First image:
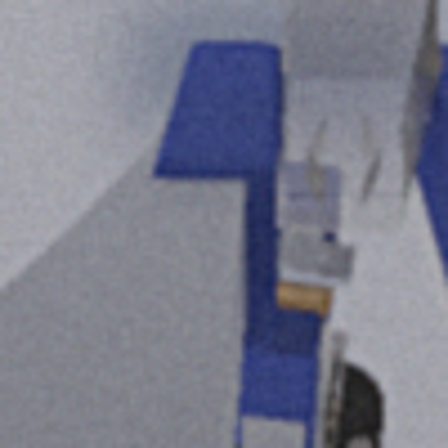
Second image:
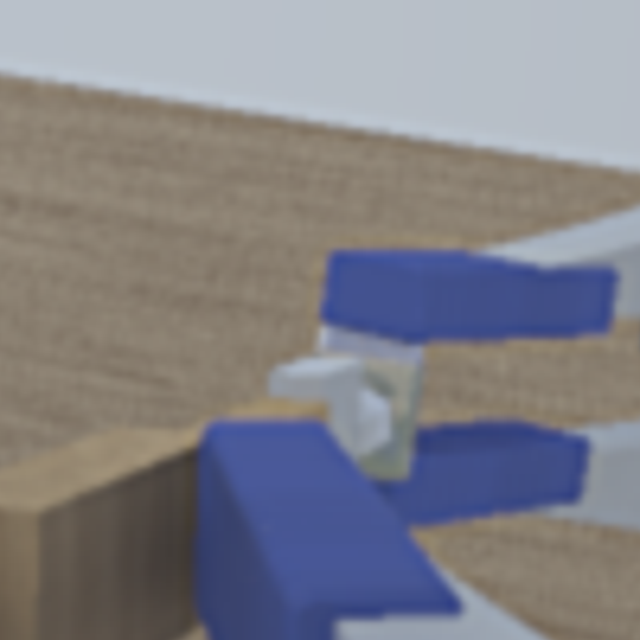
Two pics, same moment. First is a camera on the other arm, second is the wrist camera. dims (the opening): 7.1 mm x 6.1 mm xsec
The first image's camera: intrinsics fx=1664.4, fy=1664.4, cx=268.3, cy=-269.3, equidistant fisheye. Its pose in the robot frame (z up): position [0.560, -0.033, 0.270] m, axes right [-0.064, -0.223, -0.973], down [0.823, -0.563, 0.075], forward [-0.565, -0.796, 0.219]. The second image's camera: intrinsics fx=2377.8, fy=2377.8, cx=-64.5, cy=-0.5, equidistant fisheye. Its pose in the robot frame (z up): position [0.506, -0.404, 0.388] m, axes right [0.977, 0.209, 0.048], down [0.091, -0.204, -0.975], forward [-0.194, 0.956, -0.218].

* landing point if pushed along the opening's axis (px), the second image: (366, 382)
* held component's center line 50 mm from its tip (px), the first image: (294, 277)

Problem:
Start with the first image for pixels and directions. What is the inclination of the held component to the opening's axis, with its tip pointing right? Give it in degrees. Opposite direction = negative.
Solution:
1
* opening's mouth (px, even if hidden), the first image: (341, 180)
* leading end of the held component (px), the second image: (362, 419)
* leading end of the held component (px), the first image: (301, 248)
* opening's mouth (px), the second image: (361, 416)

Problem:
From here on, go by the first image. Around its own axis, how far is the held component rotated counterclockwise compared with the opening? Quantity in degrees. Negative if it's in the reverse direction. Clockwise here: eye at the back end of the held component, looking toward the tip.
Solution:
7
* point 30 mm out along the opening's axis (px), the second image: (355, 470)
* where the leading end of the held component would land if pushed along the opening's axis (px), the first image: (306, 180)

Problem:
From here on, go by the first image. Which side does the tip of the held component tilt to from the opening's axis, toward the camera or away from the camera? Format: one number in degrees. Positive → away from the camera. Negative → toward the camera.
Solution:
-12

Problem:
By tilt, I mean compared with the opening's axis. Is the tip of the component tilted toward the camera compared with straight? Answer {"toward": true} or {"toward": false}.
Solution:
{"toward": true}
